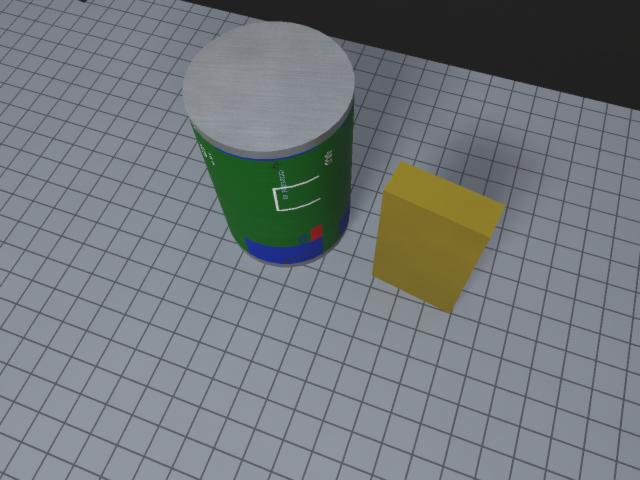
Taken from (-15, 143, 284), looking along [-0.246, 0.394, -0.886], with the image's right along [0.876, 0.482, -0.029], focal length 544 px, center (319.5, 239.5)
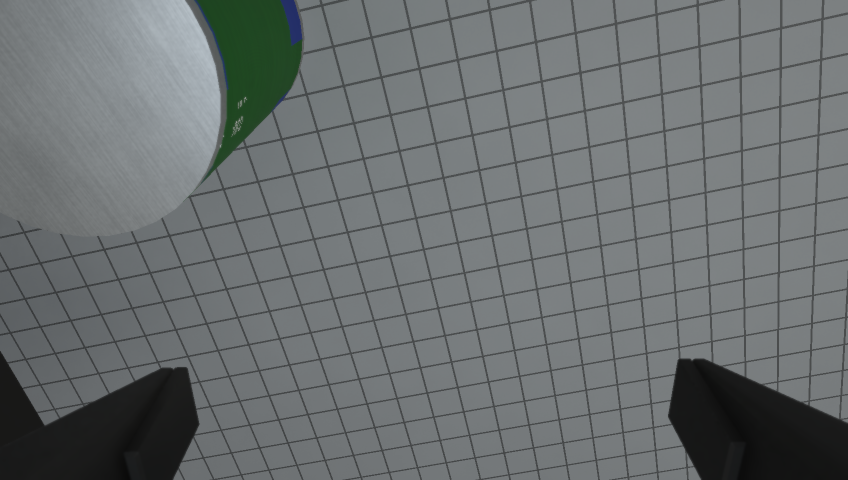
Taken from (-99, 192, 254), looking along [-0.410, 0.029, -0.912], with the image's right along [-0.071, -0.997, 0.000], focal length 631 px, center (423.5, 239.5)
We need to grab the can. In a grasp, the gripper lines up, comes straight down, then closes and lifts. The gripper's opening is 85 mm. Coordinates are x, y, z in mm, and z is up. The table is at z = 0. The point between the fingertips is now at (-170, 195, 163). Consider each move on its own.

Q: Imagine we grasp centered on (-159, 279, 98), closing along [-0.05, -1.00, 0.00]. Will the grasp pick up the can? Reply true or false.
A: false

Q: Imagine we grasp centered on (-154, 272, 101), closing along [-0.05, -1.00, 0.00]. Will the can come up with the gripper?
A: No.

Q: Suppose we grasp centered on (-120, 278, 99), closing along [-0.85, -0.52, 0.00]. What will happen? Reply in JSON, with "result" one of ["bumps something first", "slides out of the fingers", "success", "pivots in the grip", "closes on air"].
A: {"result": "success"}

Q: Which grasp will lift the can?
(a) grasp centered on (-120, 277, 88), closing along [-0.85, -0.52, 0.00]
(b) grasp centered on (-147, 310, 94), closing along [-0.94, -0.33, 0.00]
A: (a)
